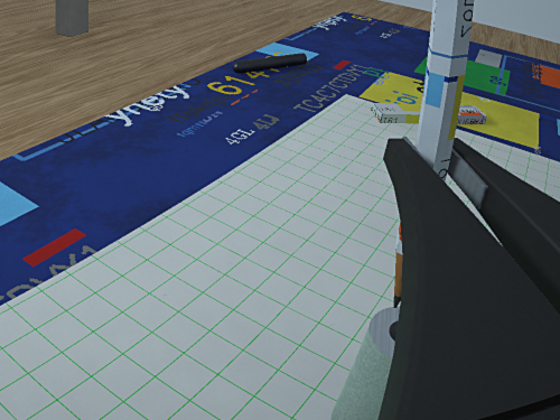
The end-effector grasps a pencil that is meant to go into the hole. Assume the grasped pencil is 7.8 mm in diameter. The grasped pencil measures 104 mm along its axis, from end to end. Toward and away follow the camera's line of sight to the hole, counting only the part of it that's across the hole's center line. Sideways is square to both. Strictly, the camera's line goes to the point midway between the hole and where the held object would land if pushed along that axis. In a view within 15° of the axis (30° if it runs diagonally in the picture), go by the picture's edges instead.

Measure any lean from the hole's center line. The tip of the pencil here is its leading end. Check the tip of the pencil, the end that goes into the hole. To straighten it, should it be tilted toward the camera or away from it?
Toward the camera

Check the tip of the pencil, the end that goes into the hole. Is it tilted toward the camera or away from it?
Away from it

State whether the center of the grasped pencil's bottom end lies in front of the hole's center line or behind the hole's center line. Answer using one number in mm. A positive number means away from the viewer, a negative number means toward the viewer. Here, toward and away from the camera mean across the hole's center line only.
-6

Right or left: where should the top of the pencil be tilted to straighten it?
right

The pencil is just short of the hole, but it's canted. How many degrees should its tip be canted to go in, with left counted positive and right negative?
+4°
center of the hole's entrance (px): [406, 333]
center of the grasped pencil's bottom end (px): [395, 307]
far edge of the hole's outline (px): [411, 321]
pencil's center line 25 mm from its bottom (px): [418, 219]
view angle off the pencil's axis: 47°
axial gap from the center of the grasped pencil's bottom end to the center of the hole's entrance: 11 mm
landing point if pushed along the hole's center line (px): [381, 340]
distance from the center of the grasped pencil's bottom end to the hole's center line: 8 mm
